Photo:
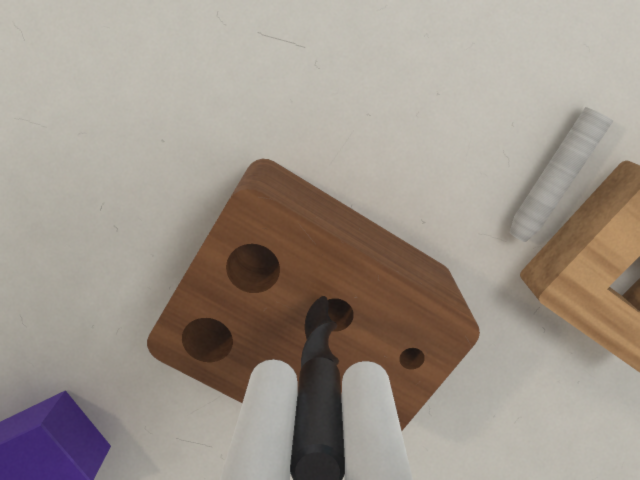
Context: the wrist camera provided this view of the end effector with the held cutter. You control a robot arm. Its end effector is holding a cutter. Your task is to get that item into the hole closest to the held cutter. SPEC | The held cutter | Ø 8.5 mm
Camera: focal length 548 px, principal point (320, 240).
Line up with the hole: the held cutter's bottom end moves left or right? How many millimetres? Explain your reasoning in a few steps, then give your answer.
Leading end at (321, 309), hole at (334, 315)
Gap along the axis ≈ 3.6 mm
Pushed straight in, it lands at (321, 304)
Its miss has a component of 13.5 px left
Scale that way ≈ 3.48 px/mm
Offset = 13.5 / 3.48 = 3.9 mm
Answer: 3.9 mm right
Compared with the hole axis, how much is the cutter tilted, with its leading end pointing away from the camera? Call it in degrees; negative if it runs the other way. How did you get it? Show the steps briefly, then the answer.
If it were straight, the cutter would be seen about 28° from end-on
It's seen about 20° from end-on
Its back end leans 28 - 20 = 8° closer to the camera, so its leading end points farther from the camera
Answer: +8
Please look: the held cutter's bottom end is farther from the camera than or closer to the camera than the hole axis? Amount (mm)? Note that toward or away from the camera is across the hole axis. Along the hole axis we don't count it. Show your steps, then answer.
Leading end at (321, 309), hole at (334, 315)
Gap along the axis ≈ 3.6 mm
Pushed straight in, it lands at (321, 304)
Its miss has a component of 11.2 px closer to the camera
Scale that way ≈ 3.1 px/mm
Offset = 11.2 / 3.1 = 3.6 mm
Answer: 3.6 mm closer
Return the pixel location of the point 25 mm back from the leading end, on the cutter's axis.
(320, 346)
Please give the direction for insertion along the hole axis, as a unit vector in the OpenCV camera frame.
[0.01, -0.35, 0.94]
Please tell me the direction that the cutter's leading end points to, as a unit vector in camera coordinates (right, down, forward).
[0.01, -0.22, 0.98]
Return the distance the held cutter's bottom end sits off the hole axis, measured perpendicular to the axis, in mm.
5.3
